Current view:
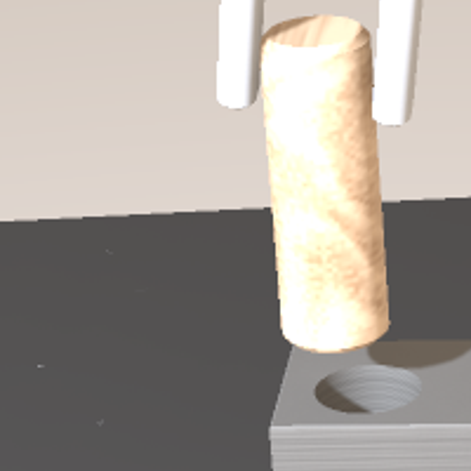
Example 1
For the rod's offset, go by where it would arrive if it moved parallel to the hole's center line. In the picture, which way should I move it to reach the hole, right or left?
right

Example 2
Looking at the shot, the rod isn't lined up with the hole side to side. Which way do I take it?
Right

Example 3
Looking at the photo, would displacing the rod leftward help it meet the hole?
No

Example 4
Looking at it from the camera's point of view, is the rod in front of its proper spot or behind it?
front
